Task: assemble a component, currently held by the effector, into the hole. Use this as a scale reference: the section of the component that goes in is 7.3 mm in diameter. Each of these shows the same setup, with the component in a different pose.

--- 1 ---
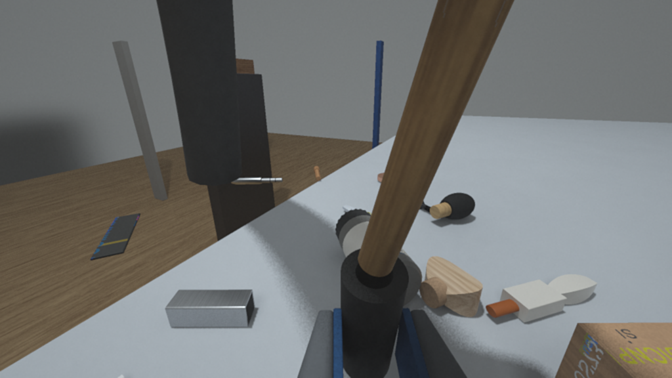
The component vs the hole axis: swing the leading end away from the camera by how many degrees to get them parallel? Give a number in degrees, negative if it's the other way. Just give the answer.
-2
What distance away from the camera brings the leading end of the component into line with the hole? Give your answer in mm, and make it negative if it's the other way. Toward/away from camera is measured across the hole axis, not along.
0.2
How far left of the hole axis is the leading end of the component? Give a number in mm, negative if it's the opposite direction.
0.1
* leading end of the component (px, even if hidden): (374, 263)
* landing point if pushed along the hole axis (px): (373, 272)
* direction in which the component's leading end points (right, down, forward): [-0.14, 0.79, 0.60]

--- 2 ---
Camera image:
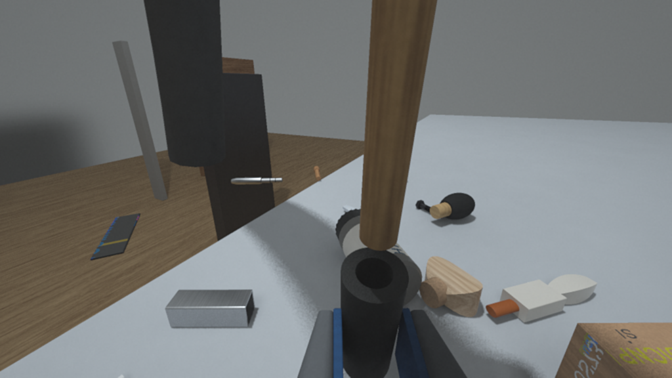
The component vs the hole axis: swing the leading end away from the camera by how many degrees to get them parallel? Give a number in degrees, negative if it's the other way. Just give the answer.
0
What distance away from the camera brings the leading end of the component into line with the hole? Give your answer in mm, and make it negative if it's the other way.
0.0
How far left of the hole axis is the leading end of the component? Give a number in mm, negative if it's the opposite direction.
0.0
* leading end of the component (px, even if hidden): (377, 239)
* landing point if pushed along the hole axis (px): (374, 272)
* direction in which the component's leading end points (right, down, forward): [0.02, 0.83, 0.55]

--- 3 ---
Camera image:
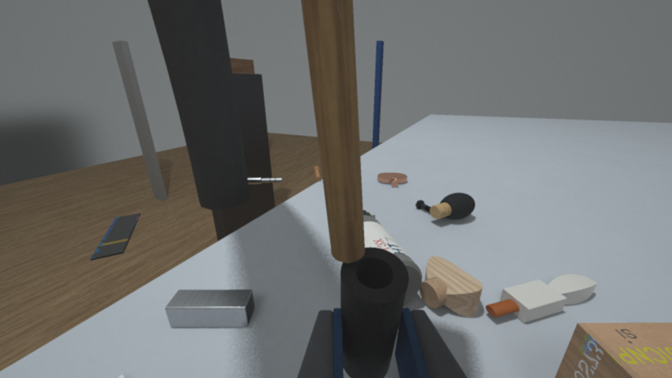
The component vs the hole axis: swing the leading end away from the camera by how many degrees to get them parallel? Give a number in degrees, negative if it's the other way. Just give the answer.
7
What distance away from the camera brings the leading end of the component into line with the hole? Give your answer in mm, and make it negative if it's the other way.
-1.9
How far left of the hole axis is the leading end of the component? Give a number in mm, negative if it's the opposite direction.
5.8
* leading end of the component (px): (348, 253)
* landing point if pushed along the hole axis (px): (348, 262)
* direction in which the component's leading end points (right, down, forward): [0.09, 0.89, 0.44]

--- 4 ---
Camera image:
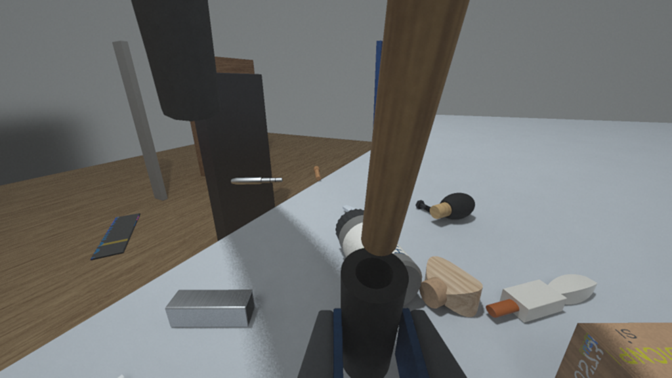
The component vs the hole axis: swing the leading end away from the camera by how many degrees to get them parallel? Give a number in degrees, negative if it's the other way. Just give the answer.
-12
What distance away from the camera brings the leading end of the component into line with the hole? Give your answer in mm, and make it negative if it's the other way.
-1.6
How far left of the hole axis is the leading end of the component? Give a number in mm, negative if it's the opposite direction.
-0.2
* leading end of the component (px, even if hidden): (378, 242)
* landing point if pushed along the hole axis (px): (375, 266)
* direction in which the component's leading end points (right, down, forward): [0.02, 0.70, 0.71]

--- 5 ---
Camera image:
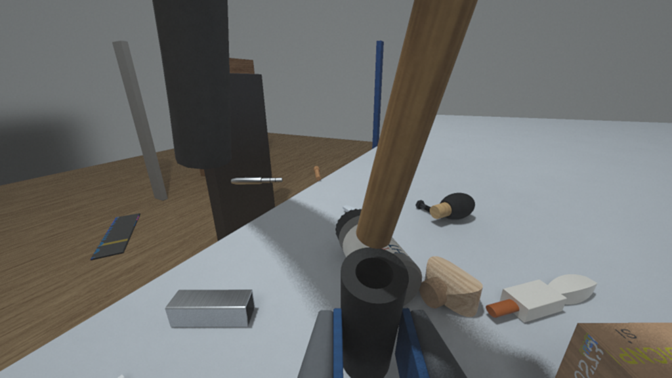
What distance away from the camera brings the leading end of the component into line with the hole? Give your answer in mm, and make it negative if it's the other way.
-2.8
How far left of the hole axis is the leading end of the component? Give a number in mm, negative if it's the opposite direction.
1.1
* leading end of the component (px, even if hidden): (372, 238)
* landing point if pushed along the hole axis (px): (370, 261)
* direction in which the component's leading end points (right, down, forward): [-0.13, 0.82, 0.56]

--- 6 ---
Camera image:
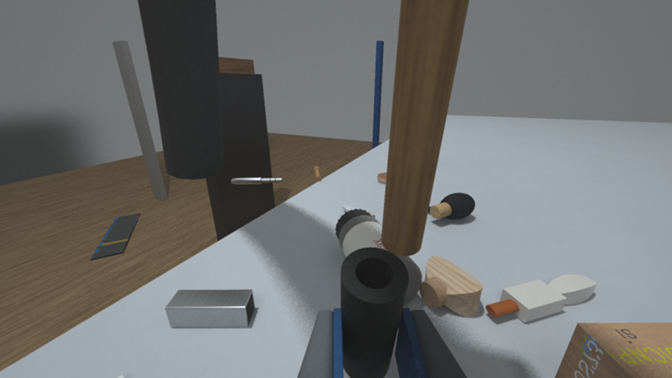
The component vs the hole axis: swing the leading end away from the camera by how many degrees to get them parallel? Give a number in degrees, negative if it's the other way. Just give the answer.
2
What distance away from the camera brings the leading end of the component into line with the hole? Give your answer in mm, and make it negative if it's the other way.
0.9
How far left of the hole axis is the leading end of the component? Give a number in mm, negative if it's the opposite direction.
-4.3
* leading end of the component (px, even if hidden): (400, 244)
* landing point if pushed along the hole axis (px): (394, 280)
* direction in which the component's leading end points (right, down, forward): [0.03, 0.85, 0.52]

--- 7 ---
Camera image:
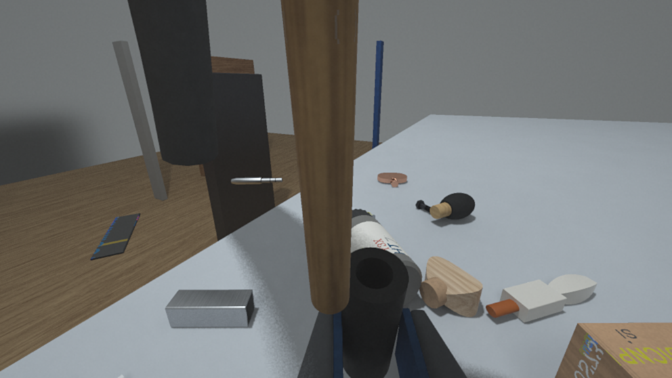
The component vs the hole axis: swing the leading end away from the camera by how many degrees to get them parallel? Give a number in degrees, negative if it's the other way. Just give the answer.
0
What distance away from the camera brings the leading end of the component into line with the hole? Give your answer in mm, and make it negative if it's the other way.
7.7
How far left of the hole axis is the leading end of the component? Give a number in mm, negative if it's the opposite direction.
8.6
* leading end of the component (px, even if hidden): (330, 298)
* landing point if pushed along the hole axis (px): (330, 301)
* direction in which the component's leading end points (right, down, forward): [0.02, 0.83, 0.55]

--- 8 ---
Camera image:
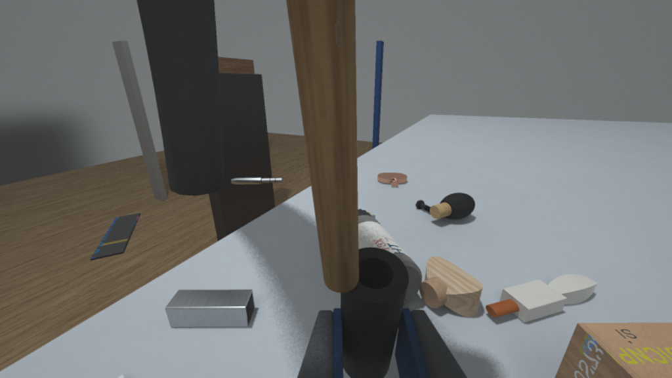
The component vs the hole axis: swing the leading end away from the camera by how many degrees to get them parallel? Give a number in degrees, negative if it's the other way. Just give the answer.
-1
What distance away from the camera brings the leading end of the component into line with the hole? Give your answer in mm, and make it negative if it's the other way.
2.8
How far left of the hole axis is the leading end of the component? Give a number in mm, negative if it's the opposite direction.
6.8
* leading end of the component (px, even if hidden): (341, 279)
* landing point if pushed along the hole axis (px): (341, 280)
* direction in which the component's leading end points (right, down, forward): [0.07, 0.82, 0.57]
